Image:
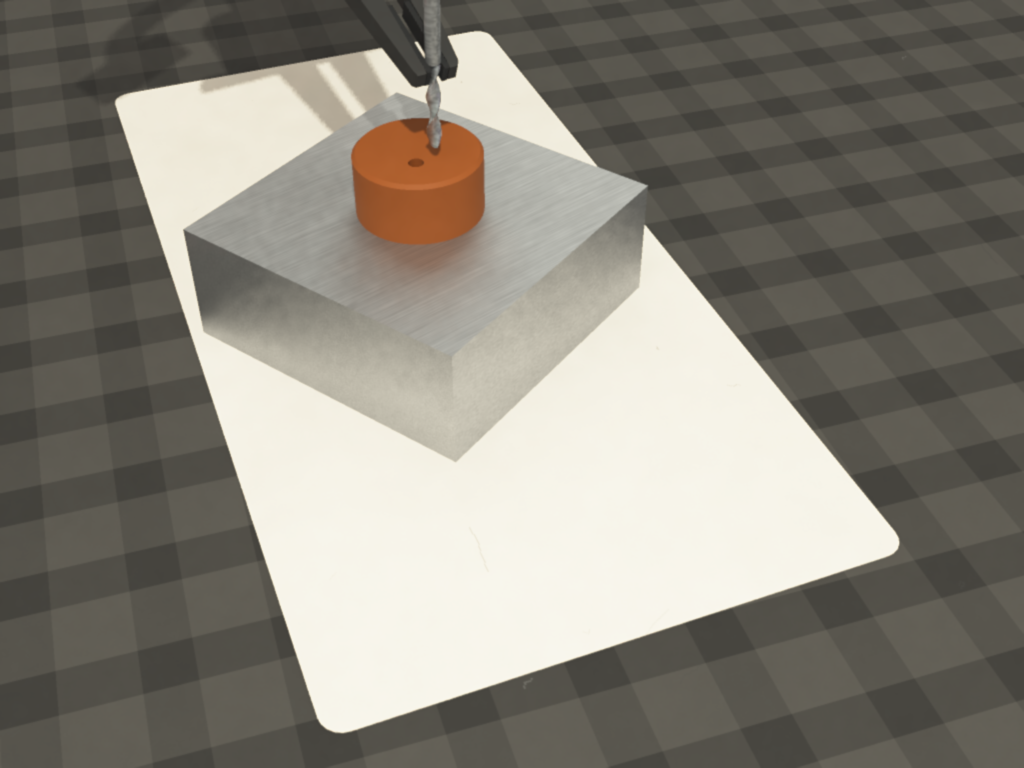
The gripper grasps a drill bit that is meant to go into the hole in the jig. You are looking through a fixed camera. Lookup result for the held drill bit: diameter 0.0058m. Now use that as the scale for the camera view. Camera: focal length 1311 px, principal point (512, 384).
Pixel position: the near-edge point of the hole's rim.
(416, 167)

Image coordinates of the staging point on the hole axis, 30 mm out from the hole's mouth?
(412, 91)

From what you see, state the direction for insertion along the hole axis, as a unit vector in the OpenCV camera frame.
[0.00, 0.75, 0.67]

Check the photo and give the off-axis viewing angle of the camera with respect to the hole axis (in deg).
58°

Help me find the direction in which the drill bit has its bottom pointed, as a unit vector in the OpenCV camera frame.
[-0.03, 0.76, 0.65]

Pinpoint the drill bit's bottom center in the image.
(434, 144)

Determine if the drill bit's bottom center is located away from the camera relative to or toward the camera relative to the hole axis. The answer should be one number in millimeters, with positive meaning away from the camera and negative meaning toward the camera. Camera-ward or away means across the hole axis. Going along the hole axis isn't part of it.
3.0

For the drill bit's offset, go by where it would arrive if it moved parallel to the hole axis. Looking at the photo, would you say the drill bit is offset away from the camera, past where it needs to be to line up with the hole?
Yes

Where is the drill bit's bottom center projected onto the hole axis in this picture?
(415, 149)

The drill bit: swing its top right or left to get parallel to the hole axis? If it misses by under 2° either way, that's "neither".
neither

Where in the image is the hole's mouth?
(416, 162)

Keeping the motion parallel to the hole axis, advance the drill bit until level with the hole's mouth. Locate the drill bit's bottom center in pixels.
(434, 157)

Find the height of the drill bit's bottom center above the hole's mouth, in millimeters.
5.8 mm

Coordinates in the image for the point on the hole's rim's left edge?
(408, 163)

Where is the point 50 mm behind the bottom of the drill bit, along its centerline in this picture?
(432, 18)
